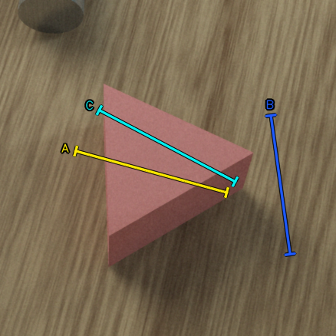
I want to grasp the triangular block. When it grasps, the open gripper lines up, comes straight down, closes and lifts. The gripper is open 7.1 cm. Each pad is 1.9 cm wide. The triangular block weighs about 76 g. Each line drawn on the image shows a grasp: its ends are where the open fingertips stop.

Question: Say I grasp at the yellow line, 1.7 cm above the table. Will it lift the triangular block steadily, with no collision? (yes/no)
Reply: no
